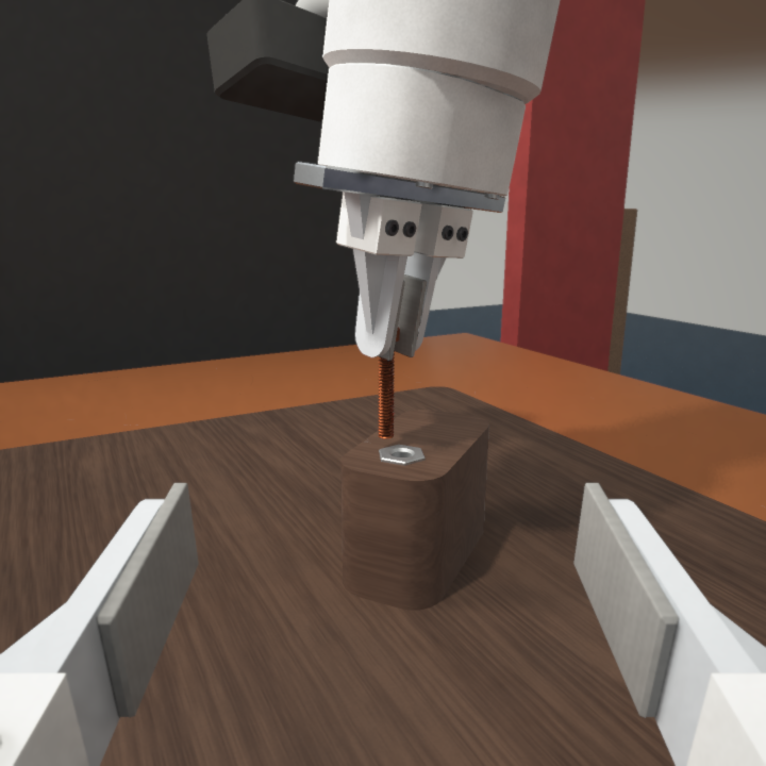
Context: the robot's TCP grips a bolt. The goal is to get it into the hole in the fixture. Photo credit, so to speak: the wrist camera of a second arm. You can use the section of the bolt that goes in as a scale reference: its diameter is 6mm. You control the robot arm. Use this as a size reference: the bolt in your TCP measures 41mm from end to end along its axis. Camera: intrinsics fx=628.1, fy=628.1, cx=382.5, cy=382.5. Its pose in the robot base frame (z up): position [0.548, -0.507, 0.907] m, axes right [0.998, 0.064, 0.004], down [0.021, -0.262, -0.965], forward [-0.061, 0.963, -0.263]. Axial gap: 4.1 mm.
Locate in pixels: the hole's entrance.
(401, 452)
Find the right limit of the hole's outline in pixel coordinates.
(412, 452)
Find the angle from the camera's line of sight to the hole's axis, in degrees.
68 deg
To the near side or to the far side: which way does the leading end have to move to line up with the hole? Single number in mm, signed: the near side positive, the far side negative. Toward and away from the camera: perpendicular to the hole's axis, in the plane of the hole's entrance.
6
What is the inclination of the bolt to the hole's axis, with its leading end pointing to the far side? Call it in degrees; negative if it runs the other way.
0
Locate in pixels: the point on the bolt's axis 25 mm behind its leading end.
(386, 371)
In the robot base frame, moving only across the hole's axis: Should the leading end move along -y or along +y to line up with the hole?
-y
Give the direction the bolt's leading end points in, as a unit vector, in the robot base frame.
[0.00, 0.00, -1.00]
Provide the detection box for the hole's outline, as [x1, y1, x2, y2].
[391, 449, 412, 456]
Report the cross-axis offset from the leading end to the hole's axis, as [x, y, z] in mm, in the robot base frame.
[6.1, -5.4, 0.0]
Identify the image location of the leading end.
(386, 436)
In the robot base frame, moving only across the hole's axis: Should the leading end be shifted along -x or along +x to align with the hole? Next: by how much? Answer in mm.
+x, 6 mm
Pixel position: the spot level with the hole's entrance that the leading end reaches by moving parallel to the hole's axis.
(385, 446)
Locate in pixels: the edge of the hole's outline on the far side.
(401, 449)
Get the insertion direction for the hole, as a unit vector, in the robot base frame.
[0.00, 0.00, -1.00]
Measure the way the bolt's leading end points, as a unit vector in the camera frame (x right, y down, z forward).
[0.00, 0.96, 0.26]
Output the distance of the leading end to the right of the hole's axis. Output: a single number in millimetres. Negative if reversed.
-6
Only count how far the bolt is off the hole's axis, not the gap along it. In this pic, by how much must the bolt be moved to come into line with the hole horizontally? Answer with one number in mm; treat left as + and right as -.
-6 mm
